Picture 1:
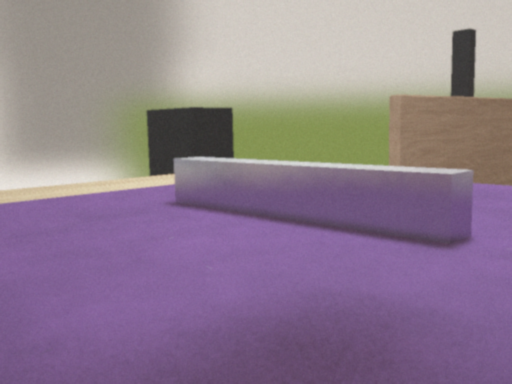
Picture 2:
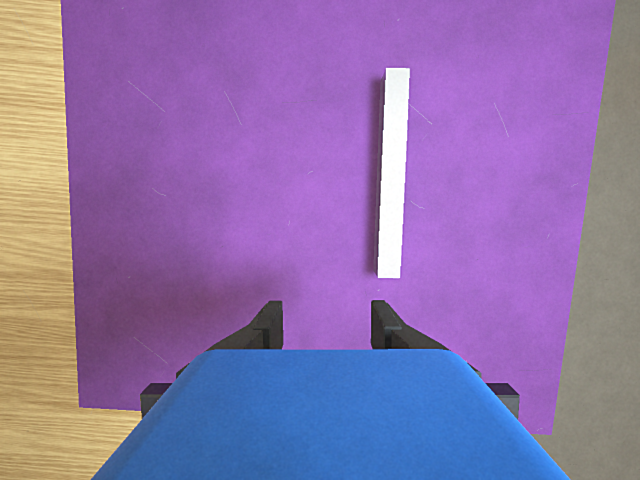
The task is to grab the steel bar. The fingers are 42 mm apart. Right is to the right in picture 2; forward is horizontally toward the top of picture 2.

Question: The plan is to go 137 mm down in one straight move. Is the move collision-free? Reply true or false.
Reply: true
